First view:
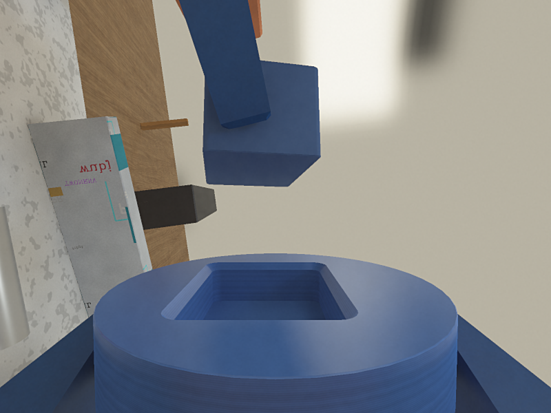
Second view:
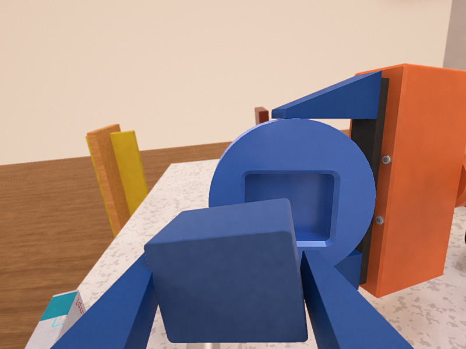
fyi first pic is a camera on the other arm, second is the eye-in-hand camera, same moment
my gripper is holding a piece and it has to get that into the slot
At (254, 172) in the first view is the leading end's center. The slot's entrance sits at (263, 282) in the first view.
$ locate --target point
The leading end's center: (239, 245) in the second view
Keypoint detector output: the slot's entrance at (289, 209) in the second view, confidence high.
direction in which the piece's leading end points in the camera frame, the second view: [0.19, -0.20, 0.96]
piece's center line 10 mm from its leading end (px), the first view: (255, 142)
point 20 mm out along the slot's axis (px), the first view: (263, 201)
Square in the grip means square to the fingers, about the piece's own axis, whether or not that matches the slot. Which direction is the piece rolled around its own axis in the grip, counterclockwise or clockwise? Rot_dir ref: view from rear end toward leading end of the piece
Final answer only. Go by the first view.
counterclockwise
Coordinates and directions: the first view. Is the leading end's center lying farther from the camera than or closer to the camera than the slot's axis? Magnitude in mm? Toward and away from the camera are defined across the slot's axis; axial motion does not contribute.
23.8 mm farther
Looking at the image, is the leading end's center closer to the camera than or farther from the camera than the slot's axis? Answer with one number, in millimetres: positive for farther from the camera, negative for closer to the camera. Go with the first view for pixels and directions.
23.8
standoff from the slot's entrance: 28.6 mm
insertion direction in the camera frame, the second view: [0.00, -0.20, 0.98]
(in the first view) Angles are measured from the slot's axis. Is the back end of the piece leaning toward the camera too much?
No
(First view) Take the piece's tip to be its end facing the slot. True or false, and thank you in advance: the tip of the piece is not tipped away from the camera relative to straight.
True
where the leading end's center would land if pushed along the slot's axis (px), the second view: (238, 217)
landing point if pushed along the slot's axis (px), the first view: (255, 261)
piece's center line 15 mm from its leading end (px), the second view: (231, 268)
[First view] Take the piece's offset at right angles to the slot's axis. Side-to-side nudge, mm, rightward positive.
2.3 mm
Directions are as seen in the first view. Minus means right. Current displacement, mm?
2.3 mm
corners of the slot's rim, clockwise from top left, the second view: (244, 174), (336, 174), (331, 242), (244, 242)
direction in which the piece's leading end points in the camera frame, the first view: [0.01, 0.99, -0.15]
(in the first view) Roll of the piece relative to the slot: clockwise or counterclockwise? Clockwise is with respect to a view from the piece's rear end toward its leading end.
counterclockwise
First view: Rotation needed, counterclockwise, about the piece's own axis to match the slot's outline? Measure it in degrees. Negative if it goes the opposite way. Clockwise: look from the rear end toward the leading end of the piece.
-11
